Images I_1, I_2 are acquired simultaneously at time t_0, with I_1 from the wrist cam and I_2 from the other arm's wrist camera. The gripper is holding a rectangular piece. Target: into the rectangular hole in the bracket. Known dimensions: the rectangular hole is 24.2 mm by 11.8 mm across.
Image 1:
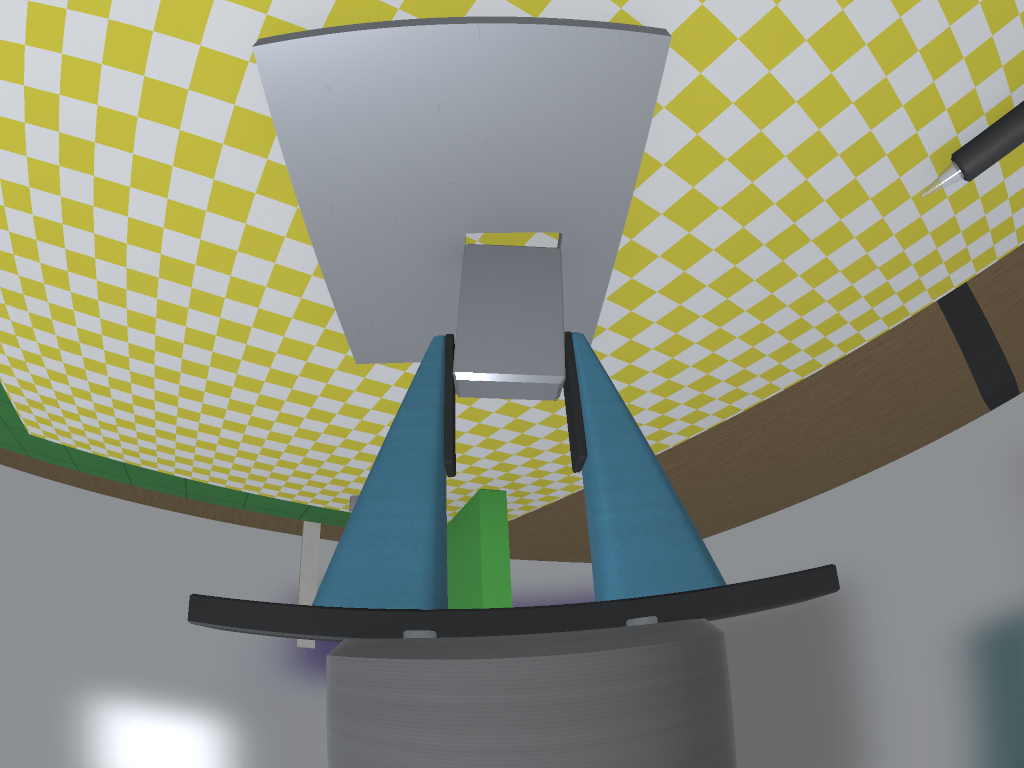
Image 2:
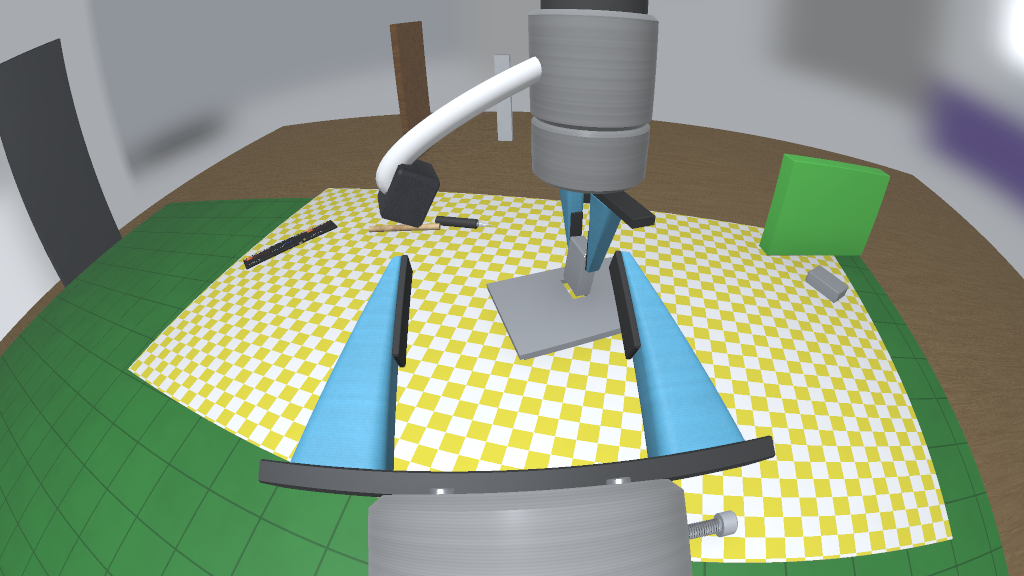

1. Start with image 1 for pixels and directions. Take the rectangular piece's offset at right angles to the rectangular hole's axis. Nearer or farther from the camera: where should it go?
nearer
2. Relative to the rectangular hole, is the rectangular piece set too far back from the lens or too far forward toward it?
Too far back from the lens, 1.4 mm.
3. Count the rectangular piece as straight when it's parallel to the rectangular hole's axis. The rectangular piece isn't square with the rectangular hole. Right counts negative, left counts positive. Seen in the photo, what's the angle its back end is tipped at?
5°
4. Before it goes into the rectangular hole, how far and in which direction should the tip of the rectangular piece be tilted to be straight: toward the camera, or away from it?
4° away from the camera
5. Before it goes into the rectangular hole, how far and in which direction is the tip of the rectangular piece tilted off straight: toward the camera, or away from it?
4° toward the camera
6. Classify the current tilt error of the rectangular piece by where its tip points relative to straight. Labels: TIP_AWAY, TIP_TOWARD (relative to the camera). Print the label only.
TIP_TOWARD
